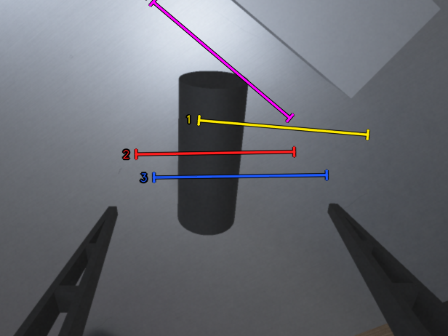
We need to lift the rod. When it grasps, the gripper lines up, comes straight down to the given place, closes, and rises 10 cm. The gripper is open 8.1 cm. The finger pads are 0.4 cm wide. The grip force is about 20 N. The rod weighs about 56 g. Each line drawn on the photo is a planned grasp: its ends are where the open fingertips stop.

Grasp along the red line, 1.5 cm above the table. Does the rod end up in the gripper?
Yes.
